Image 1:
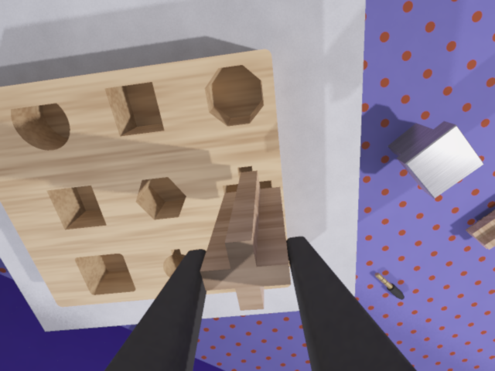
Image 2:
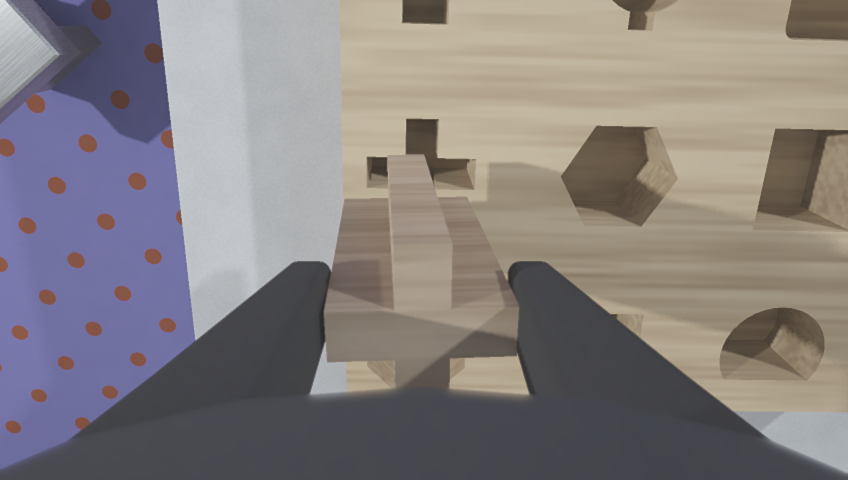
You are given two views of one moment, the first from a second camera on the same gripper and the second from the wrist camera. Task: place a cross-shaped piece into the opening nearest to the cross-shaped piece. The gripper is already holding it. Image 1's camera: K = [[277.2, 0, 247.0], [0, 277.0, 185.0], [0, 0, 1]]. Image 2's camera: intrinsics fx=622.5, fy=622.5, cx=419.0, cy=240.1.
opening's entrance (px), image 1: x=247, y=189
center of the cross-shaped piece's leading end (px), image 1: x=253, y=197
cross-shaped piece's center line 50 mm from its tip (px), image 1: x=247, y=256
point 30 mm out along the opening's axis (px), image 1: x=247, y=213
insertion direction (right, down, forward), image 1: [0.01, -0.41, 0.91]
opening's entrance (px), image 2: x=421, y=173
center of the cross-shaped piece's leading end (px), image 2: x=406, y=214
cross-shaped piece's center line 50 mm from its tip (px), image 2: x=418, y=303
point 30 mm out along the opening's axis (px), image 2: x=423, y=204
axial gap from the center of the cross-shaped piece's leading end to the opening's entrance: 22 mm
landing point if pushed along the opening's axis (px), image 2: x=406, y=190
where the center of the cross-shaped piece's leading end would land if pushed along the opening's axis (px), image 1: x=253, y=181
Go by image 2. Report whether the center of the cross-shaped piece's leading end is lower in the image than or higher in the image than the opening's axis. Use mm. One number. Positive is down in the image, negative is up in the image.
5
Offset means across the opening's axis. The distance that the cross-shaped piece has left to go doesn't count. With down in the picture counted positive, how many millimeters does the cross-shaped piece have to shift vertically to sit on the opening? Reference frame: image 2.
-5 mm
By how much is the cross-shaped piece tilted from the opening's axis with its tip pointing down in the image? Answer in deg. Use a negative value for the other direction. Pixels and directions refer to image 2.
0
